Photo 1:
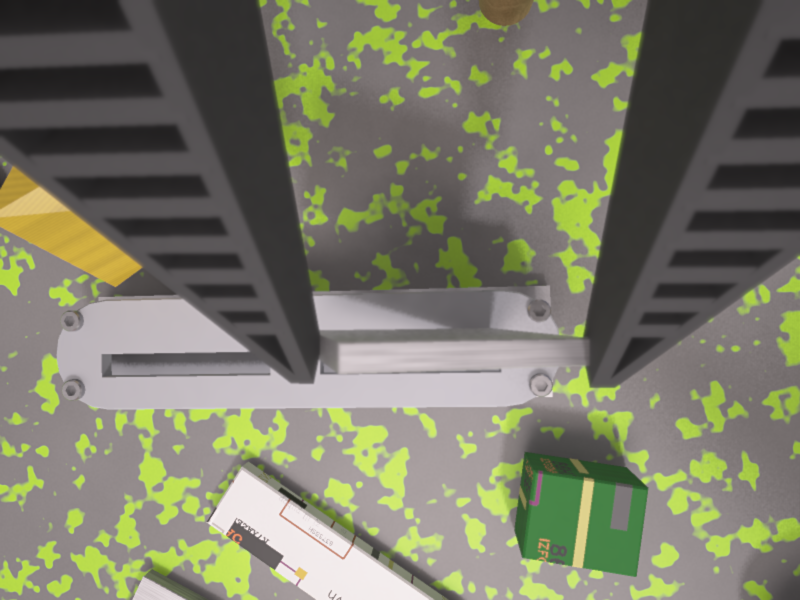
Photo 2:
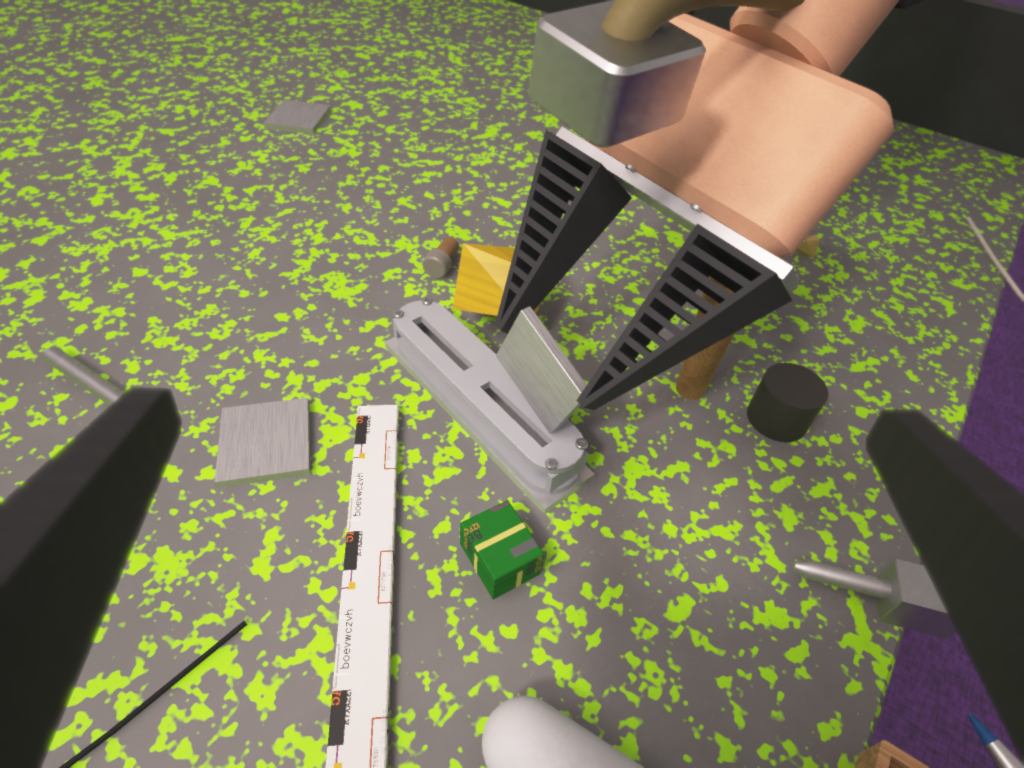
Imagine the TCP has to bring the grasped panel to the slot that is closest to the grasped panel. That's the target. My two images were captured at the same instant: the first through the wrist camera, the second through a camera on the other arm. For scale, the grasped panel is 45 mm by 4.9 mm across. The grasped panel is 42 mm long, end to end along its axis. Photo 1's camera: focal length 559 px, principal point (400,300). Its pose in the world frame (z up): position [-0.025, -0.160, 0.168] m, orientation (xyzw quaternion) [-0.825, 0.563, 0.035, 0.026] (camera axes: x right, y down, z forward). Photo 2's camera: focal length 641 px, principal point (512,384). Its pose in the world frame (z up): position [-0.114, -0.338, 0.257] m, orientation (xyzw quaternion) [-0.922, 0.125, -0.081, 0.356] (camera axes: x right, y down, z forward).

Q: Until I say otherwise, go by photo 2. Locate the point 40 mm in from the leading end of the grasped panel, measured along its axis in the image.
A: (555,352)
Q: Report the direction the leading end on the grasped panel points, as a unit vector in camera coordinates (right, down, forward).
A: [-0.28, 0.42, 0.86]
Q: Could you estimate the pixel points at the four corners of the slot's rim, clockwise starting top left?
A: (479,386), (489,381), (552,441), (542,447)
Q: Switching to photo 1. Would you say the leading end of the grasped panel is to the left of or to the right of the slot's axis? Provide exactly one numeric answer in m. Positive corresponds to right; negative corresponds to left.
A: -0.0005
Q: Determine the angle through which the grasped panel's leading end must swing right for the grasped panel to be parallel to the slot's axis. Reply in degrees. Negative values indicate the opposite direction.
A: +21
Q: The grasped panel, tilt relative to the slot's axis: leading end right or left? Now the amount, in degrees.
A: Left, 21 degrees
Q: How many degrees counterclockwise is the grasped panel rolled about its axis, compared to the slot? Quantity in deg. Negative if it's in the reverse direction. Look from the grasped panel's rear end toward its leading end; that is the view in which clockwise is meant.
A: -1
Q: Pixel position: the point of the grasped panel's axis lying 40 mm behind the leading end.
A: (469,354)
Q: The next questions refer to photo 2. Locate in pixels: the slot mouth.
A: (515,412)
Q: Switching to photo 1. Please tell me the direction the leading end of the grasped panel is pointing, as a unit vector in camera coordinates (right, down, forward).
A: [-0.27, 0.01, 0.96]
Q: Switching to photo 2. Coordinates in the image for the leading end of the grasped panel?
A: (526,392)
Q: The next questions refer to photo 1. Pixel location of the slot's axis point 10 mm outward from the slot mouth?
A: (406,365)
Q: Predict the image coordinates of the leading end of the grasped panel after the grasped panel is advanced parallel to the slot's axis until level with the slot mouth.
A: (407,336)
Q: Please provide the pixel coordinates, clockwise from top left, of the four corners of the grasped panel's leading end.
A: (308,330), (491,328), (491,347), (308,351)
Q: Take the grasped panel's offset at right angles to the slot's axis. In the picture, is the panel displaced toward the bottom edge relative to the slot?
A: No
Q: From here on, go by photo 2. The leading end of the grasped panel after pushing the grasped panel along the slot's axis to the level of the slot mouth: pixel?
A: (524,406)
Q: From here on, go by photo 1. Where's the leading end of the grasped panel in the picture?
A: (404,339)
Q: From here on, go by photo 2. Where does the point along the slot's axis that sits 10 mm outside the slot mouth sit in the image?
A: (516,398)
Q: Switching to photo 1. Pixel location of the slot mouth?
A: (409,361)
